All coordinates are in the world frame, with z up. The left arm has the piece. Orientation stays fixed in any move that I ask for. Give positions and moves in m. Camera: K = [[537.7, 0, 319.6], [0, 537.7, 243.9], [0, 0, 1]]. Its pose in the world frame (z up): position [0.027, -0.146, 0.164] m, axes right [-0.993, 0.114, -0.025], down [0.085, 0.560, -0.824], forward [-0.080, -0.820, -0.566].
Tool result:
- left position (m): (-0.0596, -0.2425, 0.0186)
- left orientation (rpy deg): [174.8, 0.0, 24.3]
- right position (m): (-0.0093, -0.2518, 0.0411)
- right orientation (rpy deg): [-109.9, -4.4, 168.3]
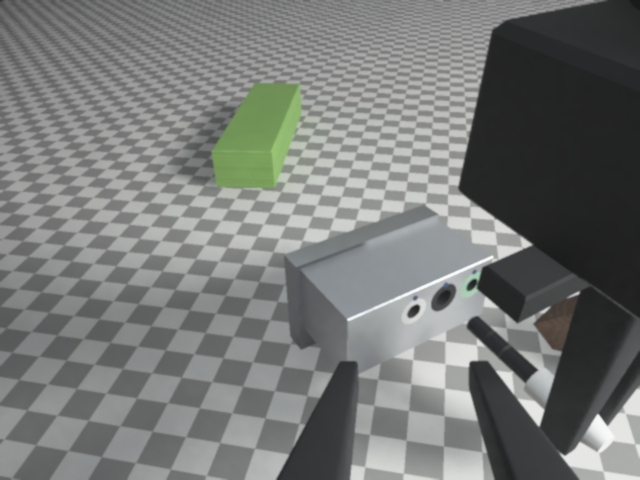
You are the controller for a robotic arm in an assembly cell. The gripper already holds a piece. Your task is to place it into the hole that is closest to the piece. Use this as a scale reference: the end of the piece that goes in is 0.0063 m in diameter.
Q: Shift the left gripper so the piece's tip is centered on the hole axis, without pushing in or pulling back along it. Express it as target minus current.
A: (0.0026, 0.0012, 0.0037)

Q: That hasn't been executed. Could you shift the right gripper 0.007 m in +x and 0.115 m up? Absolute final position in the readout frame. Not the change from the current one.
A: (-0.0023, -0.2518, 0.1561)
